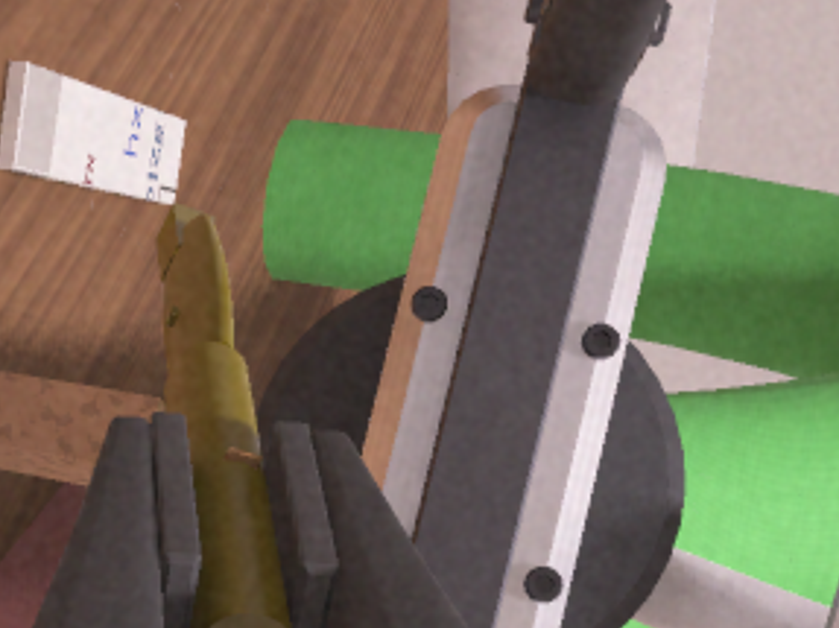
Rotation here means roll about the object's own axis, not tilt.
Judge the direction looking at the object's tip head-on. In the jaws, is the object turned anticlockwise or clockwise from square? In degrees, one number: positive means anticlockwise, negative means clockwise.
+16
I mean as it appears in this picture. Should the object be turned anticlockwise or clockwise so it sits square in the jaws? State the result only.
anticlockwise
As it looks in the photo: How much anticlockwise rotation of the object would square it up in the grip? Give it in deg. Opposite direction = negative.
+16
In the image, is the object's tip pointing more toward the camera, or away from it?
away
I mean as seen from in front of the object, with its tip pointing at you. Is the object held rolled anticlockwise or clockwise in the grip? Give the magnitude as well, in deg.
anticlockwise, 16°
